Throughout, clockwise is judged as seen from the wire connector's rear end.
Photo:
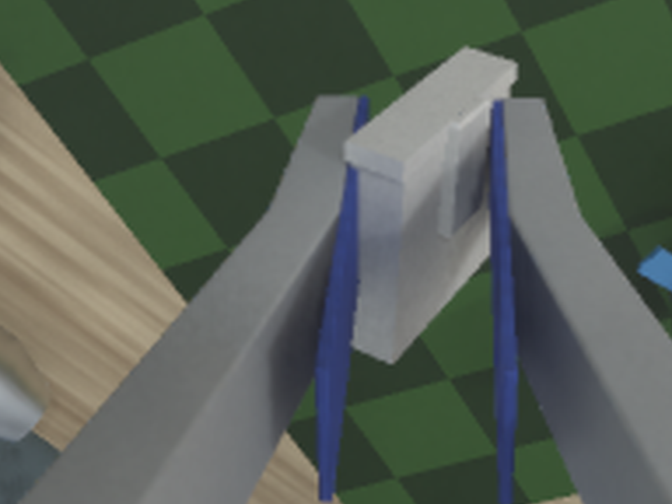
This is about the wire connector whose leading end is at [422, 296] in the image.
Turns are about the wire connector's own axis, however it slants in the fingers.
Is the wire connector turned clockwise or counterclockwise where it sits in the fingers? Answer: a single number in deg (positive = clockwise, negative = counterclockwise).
28
